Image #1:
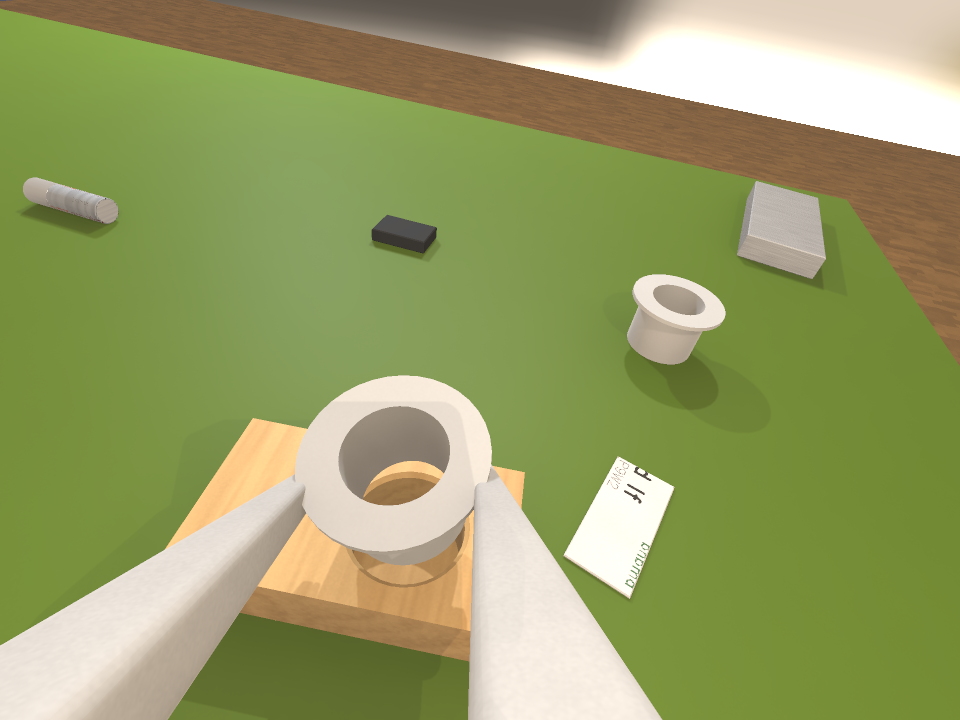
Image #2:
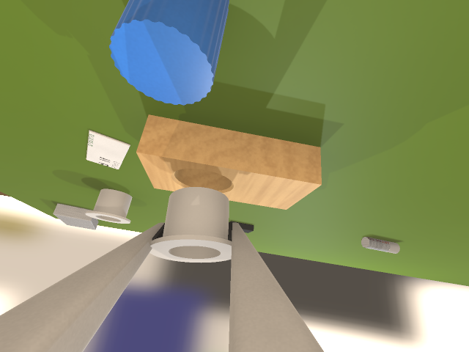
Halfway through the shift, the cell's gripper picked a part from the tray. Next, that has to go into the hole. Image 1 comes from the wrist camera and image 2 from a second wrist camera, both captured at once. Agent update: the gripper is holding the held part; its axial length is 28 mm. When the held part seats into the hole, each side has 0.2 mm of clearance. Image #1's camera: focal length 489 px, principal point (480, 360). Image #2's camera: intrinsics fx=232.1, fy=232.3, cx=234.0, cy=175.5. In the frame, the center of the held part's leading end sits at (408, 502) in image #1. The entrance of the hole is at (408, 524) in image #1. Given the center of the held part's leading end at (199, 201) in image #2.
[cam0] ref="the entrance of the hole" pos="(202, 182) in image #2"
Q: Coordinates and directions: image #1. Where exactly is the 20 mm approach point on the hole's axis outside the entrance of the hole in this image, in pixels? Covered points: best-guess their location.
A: (409, 485)
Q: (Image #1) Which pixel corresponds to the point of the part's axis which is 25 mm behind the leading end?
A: (396, 459)
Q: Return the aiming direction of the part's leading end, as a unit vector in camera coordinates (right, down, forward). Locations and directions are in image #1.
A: [0.00, 0.64, 0.77]
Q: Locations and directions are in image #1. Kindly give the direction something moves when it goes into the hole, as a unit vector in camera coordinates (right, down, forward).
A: [-0.12, 0.74, 0.67]
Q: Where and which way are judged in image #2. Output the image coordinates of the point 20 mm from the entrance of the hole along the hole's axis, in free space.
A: (196, 216)
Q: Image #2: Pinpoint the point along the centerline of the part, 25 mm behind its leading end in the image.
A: (195, 246)
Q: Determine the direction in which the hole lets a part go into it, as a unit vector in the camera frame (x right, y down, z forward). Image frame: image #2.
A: [0.12, -0.91, 0.40]
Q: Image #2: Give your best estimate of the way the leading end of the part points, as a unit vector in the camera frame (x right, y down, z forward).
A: [0.00, -0.85, 0.53]
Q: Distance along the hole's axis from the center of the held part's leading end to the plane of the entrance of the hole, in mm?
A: 11.6 mm
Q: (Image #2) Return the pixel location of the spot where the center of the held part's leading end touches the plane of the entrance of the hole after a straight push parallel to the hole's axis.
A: (203, 182)
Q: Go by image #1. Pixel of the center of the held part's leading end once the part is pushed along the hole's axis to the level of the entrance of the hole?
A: (407, 524)
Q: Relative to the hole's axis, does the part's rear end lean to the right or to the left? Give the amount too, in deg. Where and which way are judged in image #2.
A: right, 5°
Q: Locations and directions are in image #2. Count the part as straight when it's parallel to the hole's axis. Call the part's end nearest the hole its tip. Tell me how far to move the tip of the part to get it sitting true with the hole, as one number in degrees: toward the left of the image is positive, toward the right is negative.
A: -5°
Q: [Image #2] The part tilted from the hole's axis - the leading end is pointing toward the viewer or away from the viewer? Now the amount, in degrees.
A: away, 10°
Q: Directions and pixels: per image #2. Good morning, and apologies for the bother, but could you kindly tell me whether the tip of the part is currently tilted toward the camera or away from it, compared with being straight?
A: Away
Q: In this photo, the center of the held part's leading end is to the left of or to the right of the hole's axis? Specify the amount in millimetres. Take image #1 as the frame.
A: left, 0.1 mm
